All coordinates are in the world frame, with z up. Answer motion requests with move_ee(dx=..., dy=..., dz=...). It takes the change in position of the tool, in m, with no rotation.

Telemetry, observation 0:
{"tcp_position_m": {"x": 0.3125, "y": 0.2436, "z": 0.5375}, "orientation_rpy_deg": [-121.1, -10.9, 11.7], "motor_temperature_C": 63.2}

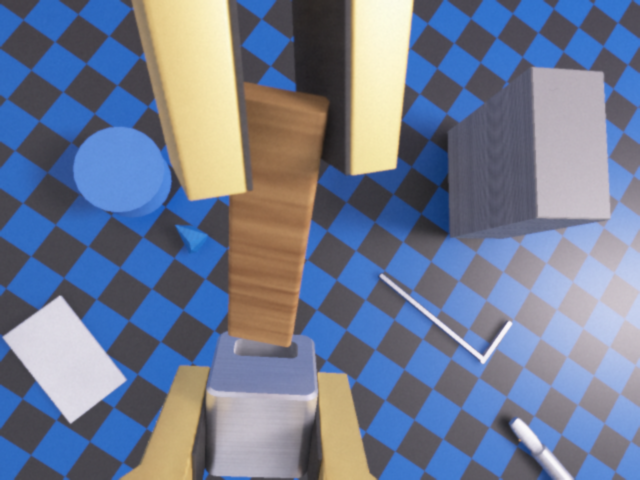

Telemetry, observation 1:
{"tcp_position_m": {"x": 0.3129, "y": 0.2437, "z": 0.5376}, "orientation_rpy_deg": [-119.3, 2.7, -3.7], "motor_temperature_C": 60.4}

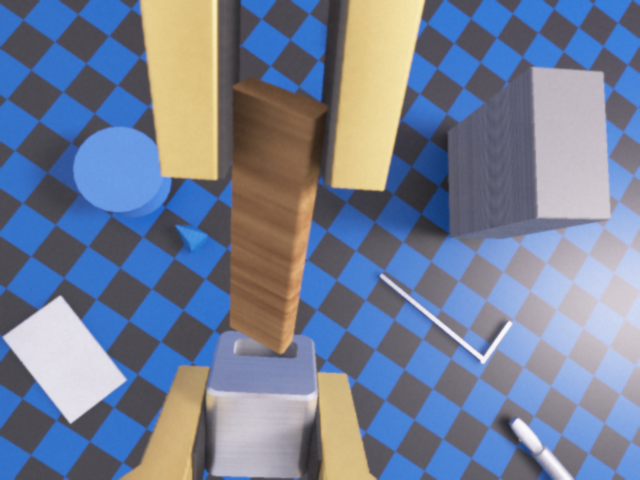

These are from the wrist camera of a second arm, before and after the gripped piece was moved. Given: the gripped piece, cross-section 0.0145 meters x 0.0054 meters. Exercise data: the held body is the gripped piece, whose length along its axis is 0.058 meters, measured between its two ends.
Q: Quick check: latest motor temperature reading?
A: 60.4 C
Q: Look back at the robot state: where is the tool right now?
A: {"x": 0.3129, "y": 0.2437, "z": 0.5376}
